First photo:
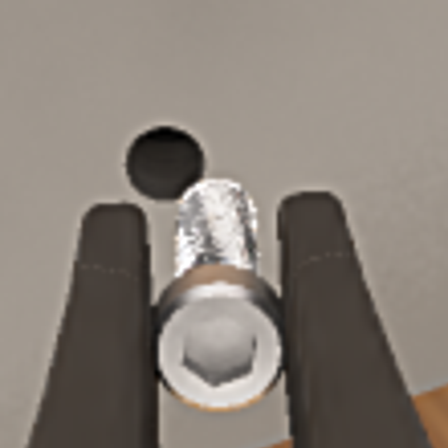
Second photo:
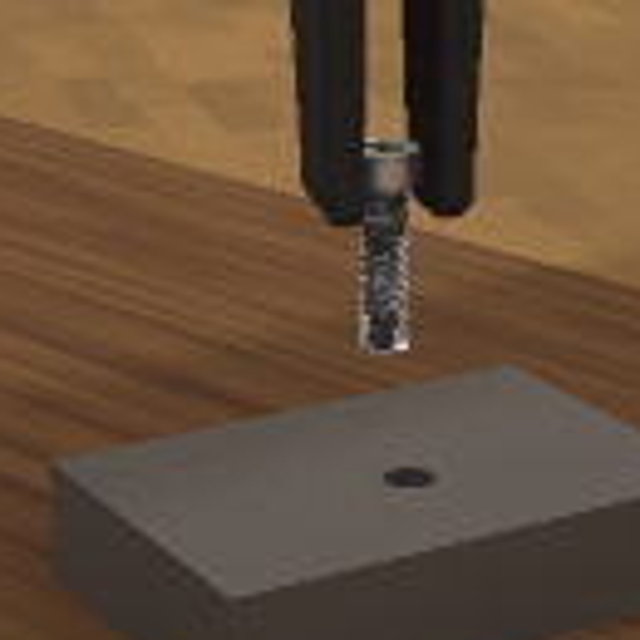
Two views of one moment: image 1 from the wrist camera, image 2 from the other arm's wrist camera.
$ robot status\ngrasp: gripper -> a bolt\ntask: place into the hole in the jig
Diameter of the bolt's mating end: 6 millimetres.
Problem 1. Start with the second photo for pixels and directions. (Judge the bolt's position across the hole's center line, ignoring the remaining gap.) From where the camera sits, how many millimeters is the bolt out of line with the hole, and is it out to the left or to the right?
3 mm, to the left
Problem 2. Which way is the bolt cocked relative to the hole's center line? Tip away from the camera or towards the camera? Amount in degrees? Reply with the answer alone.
0°
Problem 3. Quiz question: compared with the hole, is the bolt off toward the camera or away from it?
Toward it
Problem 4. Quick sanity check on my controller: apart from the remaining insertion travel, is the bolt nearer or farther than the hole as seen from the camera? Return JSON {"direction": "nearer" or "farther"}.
{"direction": "nearer"}
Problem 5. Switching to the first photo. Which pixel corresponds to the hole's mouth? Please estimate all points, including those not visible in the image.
(165, 164)
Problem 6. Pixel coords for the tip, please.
(216, 214)
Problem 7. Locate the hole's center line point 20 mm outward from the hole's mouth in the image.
(162, 256)
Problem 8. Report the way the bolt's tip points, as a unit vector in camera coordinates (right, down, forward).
[0.00, -0.33, 0.94]
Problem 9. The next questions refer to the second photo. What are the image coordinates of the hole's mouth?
(409, 477)
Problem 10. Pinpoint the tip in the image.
(382, 345)
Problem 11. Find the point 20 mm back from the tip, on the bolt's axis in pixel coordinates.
(384, 186)
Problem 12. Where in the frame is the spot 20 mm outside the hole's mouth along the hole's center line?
(411, 325)
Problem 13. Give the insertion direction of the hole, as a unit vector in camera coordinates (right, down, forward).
[-0.01, 0.97, 0.24]
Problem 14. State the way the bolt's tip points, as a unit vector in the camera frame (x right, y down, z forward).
[-0.01, 0.97, 0.24]
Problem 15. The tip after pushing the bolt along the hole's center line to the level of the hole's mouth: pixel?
(381, 488)
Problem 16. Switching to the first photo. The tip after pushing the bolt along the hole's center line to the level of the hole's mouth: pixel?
(214, 132)
